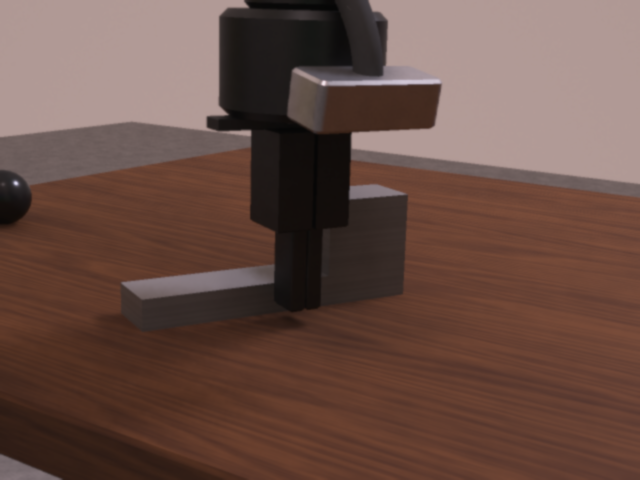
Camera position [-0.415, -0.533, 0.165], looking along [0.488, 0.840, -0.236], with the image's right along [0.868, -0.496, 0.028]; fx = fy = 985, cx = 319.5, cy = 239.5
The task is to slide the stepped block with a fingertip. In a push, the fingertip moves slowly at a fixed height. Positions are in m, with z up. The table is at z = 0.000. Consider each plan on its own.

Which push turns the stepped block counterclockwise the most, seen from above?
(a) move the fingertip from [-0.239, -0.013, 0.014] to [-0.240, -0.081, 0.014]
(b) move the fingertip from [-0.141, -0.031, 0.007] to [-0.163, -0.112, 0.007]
(a)

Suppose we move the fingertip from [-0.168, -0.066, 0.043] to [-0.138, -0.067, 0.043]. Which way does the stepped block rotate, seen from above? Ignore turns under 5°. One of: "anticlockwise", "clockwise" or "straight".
straight

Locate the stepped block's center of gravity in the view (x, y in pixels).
[306, 261]

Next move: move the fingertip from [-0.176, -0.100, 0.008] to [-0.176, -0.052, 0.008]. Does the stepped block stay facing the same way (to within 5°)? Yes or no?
No

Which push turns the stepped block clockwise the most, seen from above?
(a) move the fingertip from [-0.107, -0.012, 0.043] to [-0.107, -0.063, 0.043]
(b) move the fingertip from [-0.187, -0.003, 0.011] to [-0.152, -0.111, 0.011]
(a)
